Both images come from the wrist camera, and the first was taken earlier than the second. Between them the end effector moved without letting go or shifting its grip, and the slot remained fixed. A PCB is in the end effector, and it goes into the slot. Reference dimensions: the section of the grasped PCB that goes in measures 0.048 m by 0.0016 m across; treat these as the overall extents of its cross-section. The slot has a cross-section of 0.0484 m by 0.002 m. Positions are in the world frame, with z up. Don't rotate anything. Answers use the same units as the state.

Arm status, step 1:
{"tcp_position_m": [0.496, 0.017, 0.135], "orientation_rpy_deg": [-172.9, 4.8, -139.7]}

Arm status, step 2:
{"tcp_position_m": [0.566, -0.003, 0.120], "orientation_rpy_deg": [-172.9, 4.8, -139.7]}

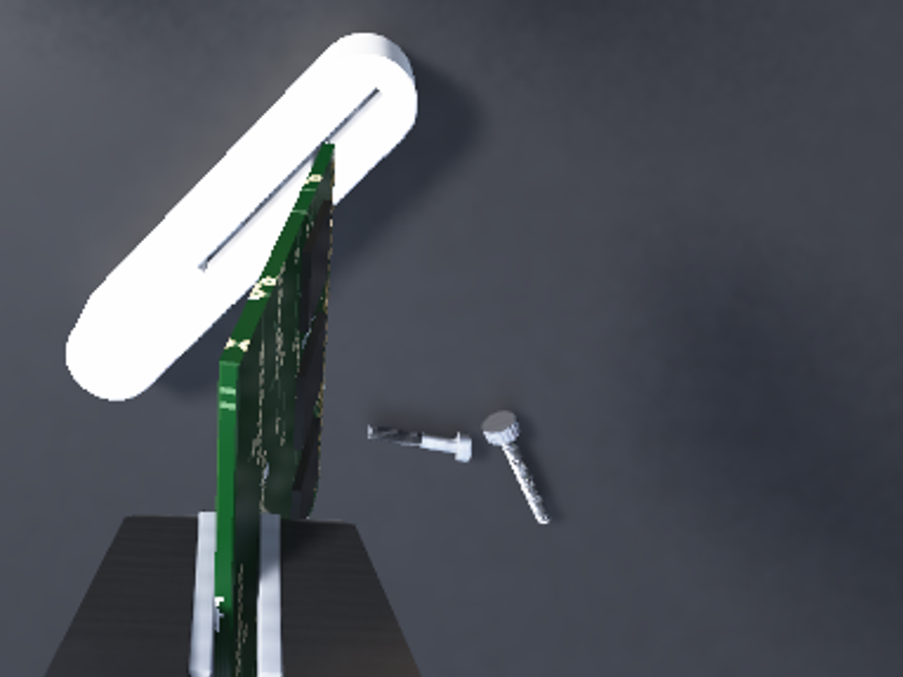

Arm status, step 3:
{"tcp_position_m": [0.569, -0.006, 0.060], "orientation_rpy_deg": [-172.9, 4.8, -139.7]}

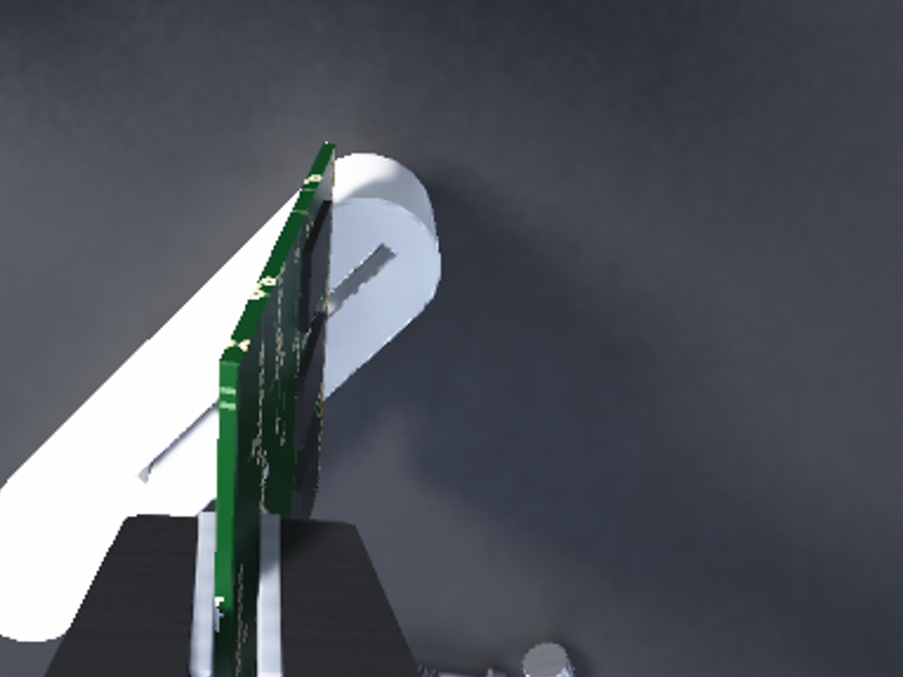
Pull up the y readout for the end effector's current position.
-0.006

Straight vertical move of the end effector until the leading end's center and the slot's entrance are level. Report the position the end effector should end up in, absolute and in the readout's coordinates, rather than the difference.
[0.569, -0.006, 0.060]

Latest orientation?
[-172.9, 4.8, -139.7]

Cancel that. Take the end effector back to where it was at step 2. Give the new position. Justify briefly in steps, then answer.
Now at [0.569, -0.006, 0.060]
Move by [-0.003, 0.003, 0.060]
x: 0.569 - 0.003 = 0.566
y: -0.006 + 0.003 = -0.003
z: 0.060 + 0.060 = 0.120
So: [0.566, -0.003, 0.120]

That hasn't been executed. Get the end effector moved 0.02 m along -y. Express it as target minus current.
[0.000, -0.020, 0.000]
